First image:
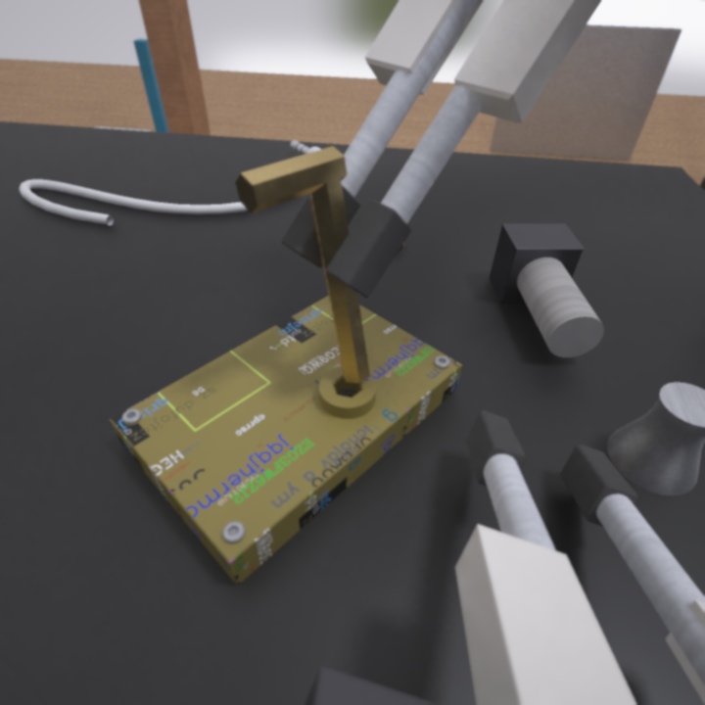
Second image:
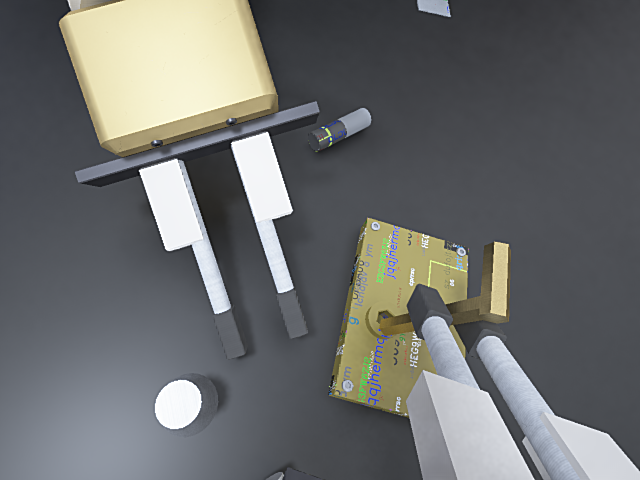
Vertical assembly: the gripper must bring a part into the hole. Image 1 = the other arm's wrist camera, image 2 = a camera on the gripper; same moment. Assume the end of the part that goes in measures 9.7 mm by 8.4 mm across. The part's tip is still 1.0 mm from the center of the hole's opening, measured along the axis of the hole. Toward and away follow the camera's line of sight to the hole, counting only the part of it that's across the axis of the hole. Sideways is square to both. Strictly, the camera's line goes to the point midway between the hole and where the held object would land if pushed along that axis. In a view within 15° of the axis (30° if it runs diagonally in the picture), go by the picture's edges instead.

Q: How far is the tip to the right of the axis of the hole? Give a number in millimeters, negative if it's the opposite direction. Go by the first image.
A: 3

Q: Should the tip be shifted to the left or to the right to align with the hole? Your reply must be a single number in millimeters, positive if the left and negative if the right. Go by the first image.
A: 3

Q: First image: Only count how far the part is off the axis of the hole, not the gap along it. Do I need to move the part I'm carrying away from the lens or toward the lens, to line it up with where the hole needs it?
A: I need to move it toward the lens.

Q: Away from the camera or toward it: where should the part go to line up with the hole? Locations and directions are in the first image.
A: Toward it

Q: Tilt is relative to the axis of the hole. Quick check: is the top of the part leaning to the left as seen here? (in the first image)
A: Yes.

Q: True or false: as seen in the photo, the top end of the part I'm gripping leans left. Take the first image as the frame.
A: True

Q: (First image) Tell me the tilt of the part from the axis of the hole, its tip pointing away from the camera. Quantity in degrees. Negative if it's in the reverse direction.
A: -10
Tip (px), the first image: (356, 376)
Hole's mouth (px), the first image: (347, 386)
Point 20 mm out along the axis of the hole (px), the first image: (348, 341)
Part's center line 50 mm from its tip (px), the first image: (333, 235)
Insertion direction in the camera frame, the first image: [-0.02, 0.74, 0.67]
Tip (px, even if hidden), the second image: (386, 327)
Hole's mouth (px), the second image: (386, 318)
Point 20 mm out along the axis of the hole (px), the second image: (401, 309)
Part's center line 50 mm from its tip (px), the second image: (457, 312)
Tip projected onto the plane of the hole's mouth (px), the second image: (385, 327)
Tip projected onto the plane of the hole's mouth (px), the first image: (356, 378)

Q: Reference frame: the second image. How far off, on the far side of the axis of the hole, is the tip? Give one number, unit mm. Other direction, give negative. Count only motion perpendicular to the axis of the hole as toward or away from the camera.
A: -3

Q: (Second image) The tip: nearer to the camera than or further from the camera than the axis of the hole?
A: Nearer
